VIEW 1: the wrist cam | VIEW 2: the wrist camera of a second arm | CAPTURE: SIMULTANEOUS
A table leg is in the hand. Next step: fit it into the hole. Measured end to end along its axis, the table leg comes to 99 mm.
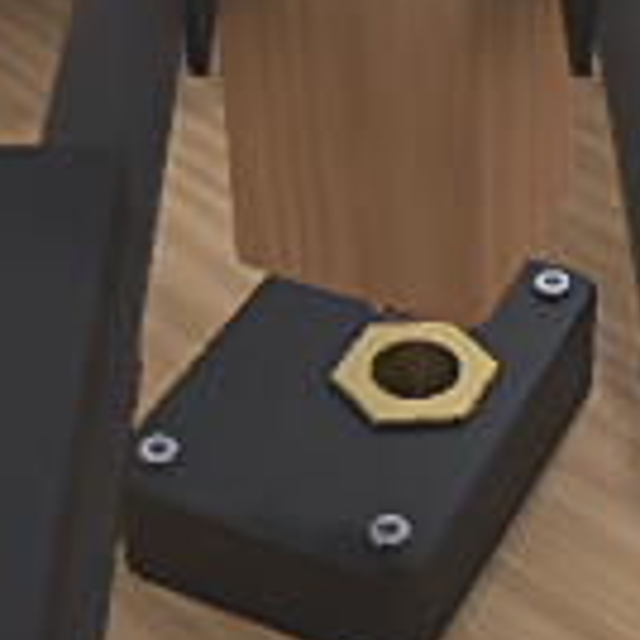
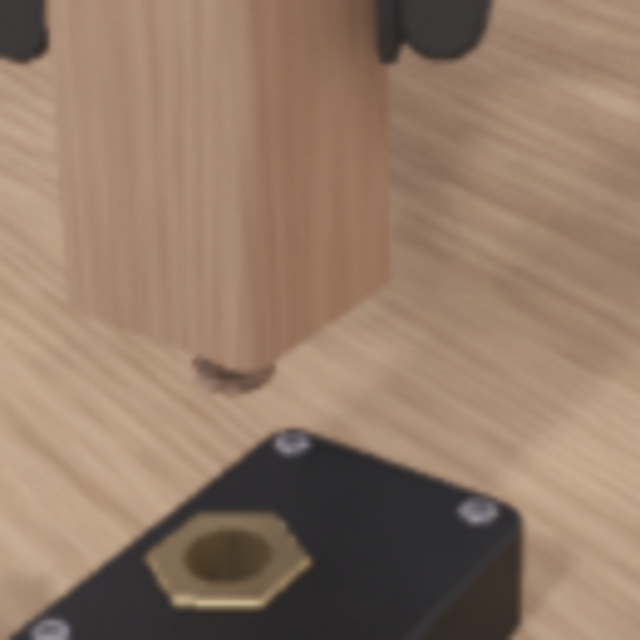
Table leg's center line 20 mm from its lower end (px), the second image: (228, 224)

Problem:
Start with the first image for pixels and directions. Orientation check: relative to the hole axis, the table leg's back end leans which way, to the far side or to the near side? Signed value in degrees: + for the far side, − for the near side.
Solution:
-1
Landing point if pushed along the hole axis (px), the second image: (245, 508)
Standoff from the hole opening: 19.4 mm
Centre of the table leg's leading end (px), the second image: (234, 376)
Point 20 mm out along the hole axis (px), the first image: (413, 236)
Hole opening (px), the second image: (227, 555)

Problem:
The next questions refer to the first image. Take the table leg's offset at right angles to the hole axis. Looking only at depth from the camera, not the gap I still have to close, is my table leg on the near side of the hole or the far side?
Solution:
It's on the near side.

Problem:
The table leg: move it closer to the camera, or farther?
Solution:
Farther
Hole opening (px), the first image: (415, 368)
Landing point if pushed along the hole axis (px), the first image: (415, 425)
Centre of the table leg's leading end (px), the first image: (413, 296)
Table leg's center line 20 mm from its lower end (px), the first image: (406, 149)
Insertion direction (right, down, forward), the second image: [0.05, 0.87, 0.50]

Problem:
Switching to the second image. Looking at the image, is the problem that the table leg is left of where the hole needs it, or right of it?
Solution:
It's right of it.

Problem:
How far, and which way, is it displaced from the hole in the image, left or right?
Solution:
2.6 mm right

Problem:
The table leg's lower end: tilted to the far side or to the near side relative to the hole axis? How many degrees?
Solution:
1° to the near side
